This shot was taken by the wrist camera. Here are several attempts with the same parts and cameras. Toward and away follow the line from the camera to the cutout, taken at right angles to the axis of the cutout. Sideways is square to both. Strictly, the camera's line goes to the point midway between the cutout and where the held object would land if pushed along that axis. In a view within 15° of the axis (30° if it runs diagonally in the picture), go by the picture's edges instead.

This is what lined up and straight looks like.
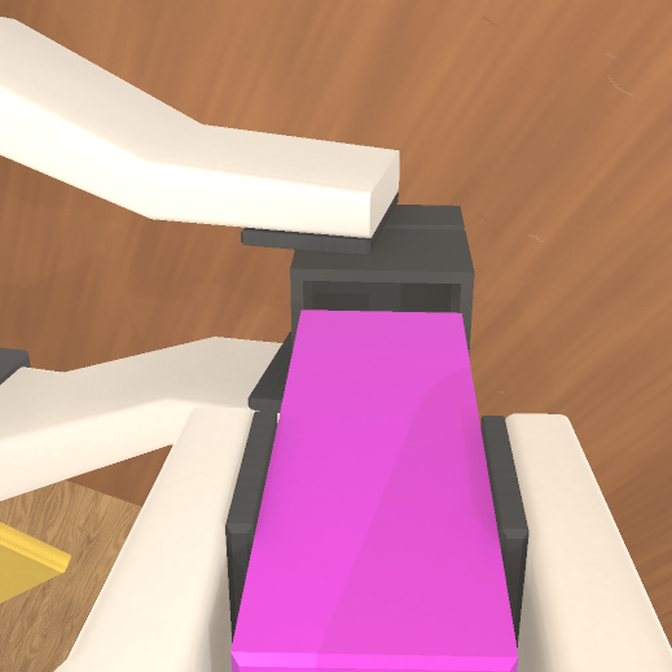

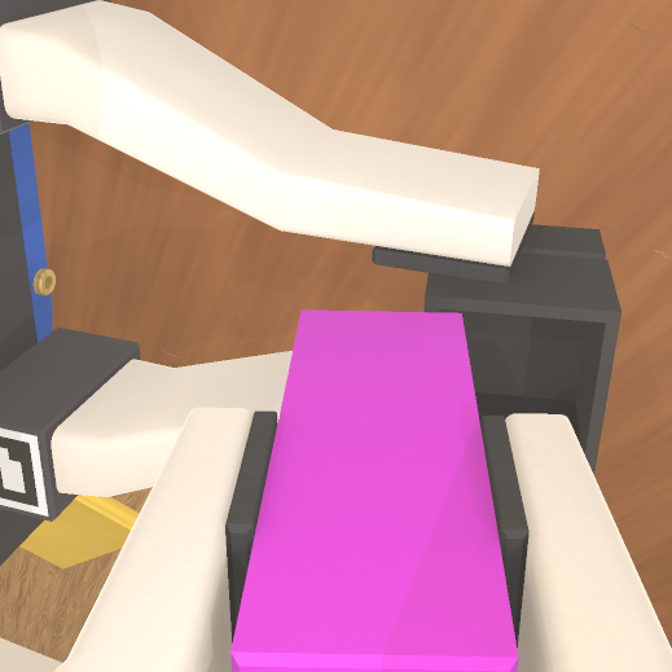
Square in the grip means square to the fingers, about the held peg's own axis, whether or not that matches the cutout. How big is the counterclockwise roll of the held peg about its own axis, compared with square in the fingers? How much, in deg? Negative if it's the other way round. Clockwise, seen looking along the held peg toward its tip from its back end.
0

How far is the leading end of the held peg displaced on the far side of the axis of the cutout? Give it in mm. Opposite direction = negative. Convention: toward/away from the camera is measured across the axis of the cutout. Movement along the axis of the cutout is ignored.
0

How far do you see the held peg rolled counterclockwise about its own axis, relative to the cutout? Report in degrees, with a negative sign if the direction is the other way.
1

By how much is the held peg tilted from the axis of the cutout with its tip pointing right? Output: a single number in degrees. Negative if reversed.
-6

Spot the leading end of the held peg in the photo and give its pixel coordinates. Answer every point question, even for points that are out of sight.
(380, 379)

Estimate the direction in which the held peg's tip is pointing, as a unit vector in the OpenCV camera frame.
[0.01, -0.40, 0.92]

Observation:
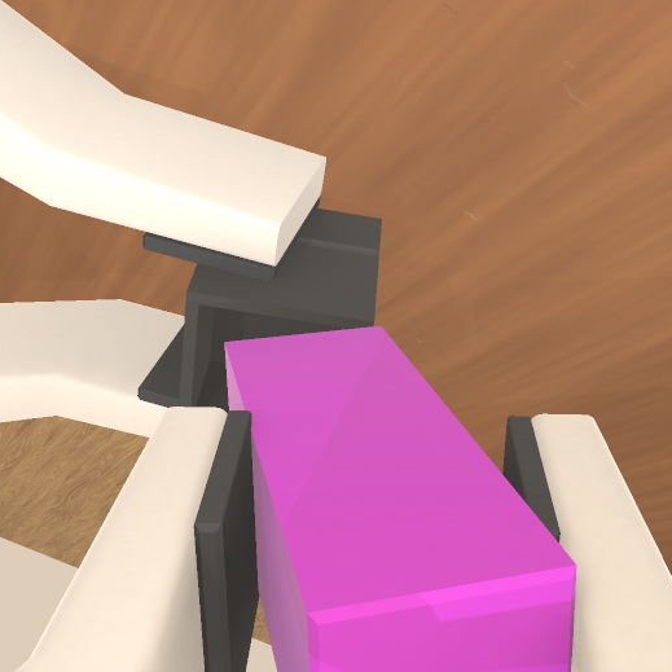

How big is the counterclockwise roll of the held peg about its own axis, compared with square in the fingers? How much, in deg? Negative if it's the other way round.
2

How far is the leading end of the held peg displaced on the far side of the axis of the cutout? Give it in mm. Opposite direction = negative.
-1

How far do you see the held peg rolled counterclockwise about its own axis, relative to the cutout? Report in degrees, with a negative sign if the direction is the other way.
9

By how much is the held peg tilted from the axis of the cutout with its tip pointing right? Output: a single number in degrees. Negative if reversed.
-13

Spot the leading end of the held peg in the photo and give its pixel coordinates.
(306, 404)

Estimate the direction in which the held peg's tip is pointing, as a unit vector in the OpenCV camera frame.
[-0.26, -0.27, 0.93]

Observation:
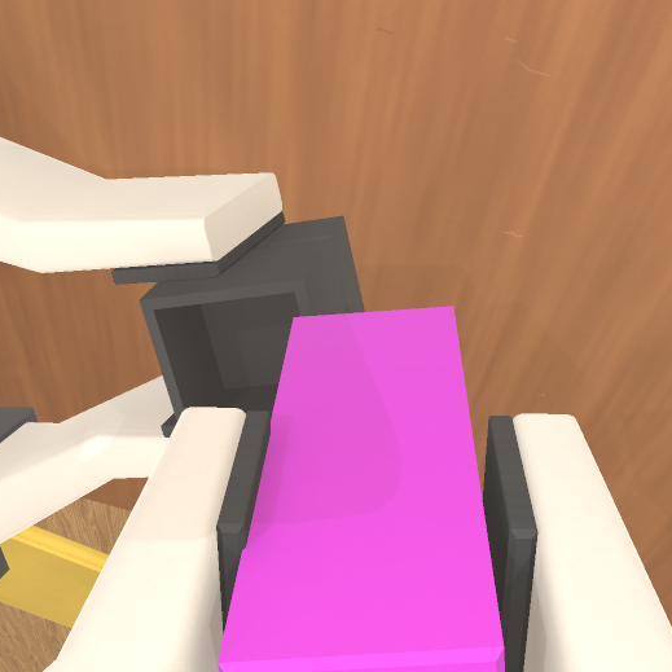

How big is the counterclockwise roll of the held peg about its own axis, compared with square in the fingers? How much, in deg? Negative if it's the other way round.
6

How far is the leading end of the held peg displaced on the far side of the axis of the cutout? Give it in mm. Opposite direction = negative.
-12

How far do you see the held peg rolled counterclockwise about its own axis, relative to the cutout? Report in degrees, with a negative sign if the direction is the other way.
-7

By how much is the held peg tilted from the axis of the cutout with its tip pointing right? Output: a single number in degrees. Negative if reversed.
-8

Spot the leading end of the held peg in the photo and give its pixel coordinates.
(379, 379)

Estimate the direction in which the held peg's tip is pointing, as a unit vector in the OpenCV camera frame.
[0.01, -0.40, 0.92]

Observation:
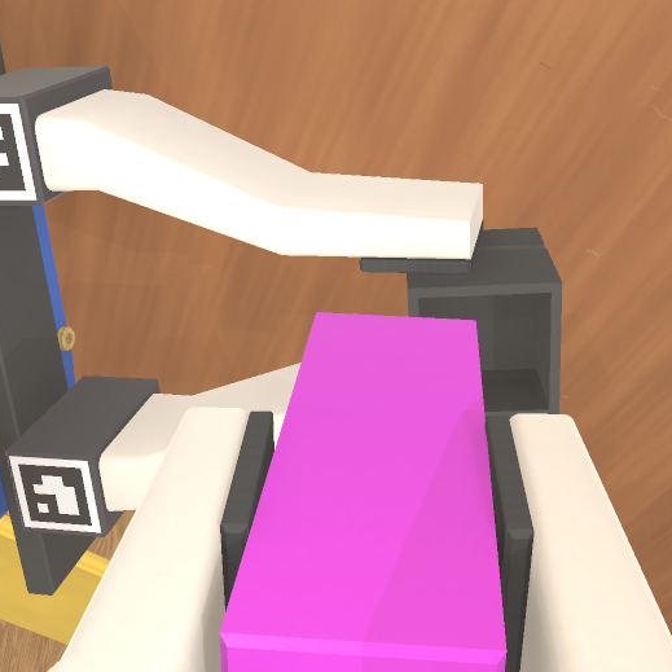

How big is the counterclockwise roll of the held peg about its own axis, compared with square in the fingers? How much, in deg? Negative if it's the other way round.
-1

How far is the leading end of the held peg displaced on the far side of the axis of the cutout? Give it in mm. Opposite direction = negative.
-11

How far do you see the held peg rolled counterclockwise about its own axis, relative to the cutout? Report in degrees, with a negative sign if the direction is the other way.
-5

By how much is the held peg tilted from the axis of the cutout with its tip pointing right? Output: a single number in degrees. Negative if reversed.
3

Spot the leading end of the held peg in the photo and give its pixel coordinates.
(393, 384)

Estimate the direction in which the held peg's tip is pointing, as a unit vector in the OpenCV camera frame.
[0.05, -0.37, 0.93]

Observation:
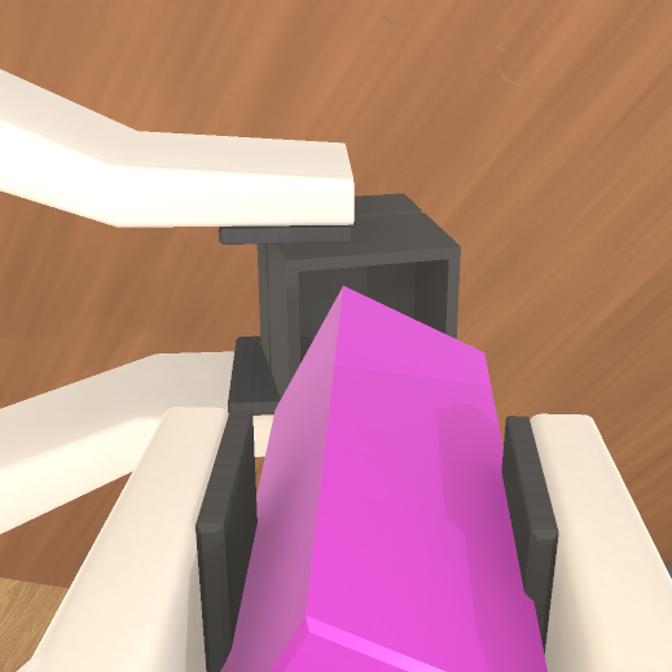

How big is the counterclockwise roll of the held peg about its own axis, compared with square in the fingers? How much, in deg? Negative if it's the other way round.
-26

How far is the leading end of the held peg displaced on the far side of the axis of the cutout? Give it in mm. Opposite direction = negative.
0

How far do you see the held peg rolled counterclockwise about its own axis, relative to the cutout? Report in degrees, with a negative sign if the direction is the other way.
-26

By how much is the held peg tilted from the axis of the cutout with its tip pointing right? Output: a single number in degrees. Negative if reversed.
15

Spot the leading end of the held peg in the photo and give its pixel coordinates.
(378, 379)

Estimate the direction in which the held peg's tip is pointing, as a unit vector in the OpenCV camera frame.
[0.01, -0.40, 0.92]

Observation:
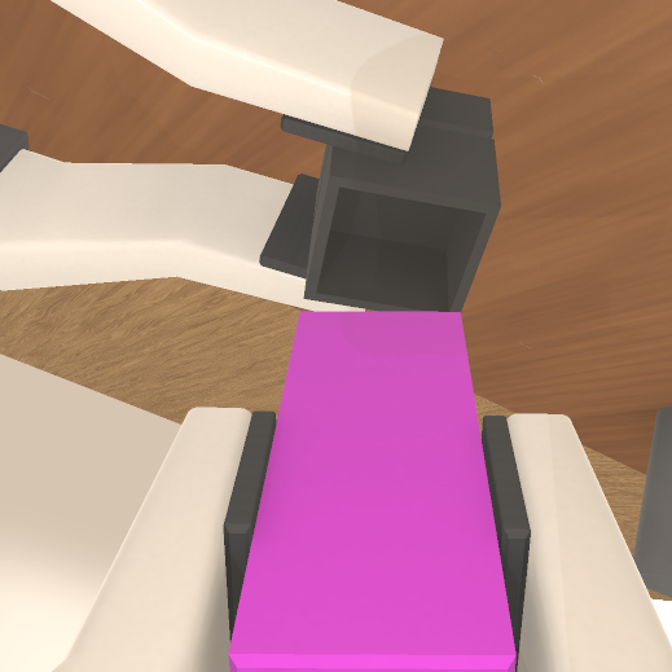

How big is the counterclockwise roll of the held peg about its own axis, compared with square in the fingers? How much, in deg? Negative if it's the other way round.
1

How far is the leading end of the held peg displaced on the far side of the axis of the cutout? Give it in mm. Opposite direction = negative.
1

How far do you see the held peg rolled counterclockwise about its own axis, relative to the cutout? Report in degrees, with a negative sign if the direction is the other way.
12

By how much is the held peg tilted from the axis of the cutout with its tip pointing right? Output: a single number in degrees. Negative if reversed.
-1

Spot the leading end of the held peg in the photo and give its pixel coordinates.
(380, 379)

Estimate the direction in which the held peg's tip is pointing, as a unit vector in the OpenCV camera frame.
[0.01, -0.40, 0.92]

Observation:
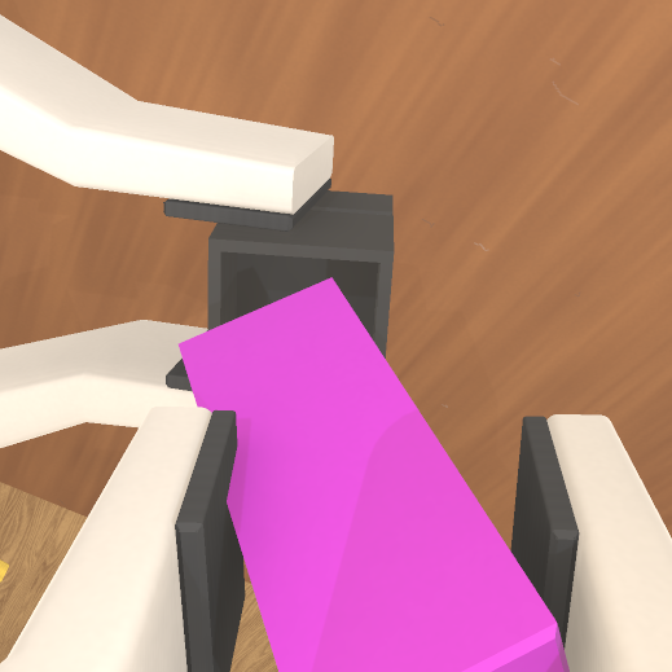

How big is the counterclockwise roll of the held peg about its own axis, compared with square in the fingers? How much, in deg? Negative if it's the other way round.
17

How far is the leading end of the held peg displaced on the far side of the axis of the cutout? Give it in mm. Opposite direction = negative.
2

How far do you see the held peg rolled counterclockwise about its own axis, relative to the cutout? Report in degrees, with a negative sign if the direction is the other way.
21

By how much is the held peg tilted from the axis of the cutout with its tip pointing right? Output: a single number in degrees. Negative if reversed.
-21

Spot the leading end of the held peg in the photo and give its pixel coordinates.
(281, 369)

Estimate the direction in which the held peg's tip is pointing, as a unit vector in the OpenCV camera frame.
[-0.34, -0.45, 0.83]
